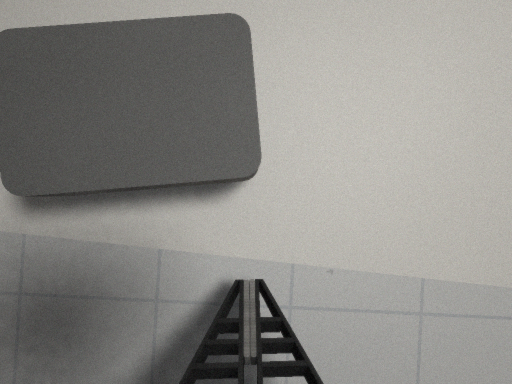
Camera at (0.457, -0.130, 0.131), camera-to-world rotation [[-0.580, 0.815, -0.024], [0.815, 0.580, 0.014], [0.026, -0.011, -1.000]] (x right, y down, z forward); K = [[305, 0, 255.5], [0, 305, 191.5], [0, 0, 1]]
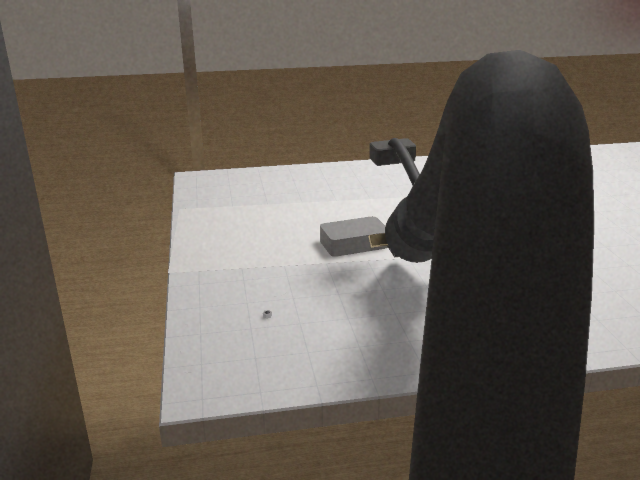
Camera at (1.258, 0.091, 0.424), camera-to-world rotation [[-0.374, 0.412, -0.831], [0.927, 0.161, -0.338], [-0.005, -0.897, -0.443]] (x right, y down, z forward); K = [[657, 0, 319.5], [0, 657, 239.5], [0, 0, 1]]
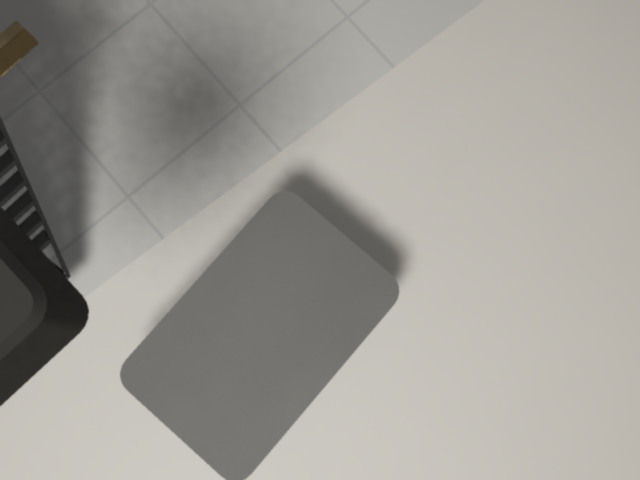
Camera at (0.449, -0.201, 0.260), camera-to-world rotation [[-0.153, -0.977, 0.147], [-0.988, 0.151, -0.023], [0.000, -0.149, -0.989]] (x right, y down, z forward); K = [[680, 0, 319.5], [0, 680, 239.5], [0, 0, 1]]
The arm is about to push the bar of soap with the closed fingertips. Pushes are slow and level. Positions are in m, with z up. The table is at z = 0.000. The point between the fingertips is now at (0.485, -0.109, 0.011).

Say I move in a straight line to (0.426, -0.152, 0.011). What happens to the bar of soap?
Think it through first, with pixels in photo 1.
The push goes from (249, 284) to (248, 97).
In photo 1, it goes mostly up.
The center of mass is at (140, 113).
The push's line passes right of the center of mass.
Pushing up, right of the center of mass, turns it counterclockwise.
Answer: It slides, and turns counterclockwise by about 30° (seen from above).
